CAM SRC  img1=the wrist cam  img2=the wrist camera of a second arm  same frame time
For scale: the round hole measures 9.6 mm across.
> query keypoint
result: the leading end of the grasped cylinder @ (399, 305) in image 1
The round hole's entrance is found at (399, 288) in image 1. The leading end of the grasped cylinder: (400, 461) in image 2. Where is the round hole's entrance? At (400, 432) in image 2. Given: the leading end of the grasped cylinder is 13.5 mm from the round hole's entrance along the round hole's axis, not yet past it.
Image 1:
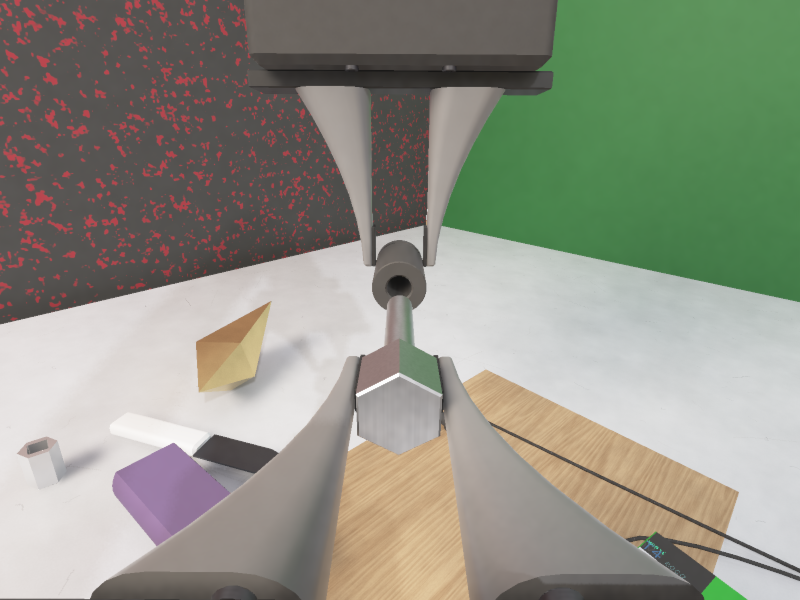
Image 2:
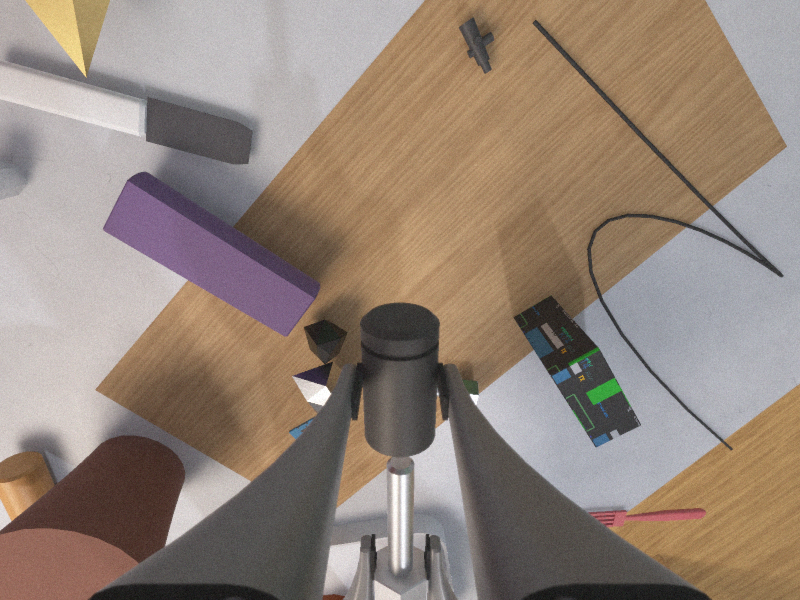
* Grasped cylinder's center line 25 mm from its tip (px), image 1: (399, 335)
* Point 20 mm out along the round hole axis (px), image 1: (399, 307)
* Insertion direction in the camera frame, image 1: [0.00, -0.35, 0.94]
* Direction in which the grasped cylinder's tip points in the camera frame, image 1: [0.00, -0.35, 0.94]
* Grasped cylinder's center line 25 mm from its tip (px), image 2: (400, 517)
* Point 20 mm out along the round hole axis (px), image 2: (400, 482)
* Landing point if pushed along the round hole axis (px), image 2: (400, 427)
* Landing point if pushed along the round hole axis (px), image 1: (399, 293)
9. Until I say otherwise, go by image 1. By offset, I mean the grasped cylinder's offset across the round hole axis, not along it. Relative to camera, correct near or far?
Near
